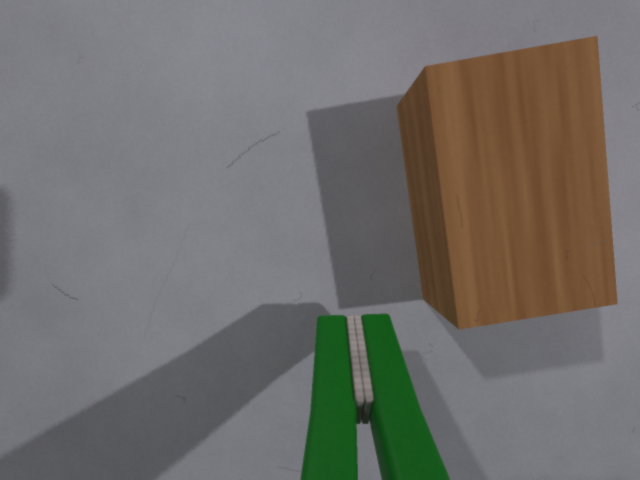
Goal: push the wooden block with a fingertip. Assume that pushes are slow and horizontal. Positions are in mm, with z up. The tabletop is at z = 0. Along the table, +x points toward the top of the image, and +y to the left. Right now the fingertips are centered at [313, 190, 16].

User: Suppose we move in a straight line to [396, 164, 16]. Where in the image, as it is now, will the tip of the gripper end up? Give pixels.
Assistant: [437, 80]

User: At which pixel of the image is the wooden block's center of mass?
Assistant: [493, 193]

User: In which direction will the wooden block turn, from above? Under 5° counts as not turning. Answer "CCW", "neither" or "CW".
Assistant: CW

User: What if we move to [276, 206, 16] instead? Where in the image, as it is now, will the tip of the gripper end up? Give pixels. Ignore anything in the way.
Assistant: [306, 429]

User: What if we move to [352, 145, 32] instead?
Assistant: [520, 219]
